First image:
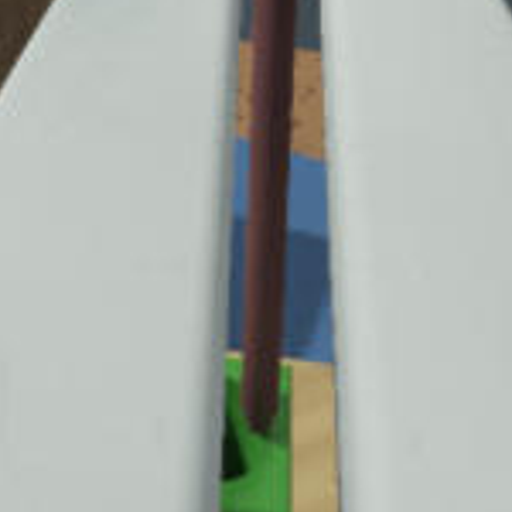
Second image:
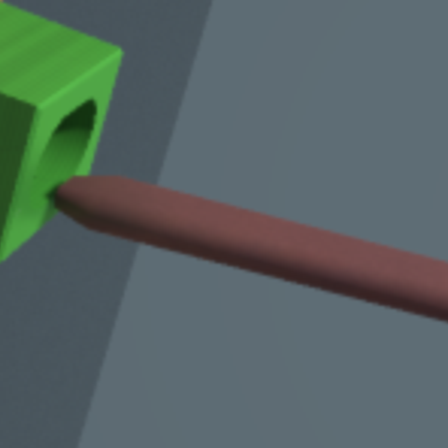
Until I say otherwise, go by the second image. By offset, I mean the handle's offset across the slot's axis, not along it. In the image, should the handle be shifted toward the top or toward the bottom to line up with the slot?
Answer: Toward the top
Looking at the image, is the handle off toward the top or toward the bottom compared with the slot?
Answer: It's off toward the bottom of the image.
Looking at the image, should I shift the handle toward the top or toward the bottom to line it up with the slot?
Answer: Shift it toward the top of the image.
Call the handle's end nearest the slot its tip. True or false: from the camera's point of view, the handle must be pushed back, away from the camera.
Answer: False
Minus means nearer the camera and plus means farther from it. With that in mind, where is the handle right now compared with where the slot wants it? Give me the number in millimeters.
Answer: +4 mm
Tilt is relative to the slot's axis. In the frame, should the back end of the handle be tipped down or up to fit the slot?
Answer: down
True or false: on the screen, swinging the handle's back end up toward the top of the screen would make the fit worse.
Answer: True
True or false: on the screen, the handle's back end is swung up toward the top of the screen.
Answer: True
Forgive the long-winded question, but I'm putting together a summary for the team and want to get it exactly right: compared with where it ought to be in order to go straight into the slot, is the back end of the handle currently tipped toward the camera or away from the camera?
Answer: Toward
